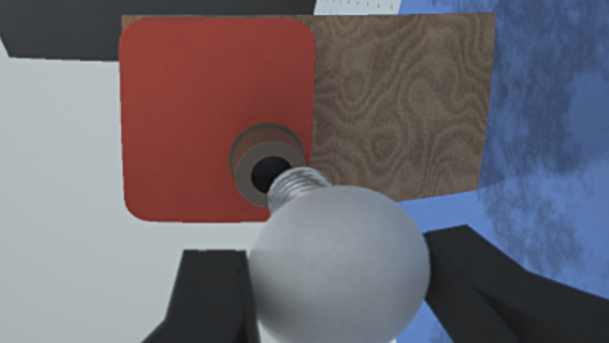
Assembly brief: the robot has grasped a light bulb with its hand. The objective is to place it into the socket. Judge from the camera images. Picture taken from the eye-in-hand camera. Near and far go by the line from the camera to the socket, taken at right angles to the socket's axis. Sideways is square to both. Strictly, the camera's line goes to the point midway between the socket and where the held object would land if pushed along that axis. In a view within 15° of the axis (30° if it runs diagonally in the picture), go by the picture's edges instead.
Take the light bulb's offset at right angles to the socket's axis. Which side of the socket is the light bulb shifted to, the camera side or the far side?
The camera side, 28 mm.
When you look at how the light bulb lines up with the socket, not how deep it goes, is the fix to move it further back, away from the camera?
Yes
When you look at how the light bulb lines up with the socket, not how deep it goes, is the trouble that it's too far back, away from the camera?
No
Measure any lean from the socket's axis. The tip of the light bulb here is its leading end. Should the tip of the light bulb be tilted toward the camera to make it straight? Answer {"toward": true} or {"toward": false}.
{"toward": true}
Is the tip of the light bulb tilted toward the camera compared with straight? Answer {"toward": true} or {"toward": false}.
{"toward": false}
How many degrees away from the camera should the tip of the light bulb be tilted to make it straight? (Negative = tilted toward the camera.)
-2°
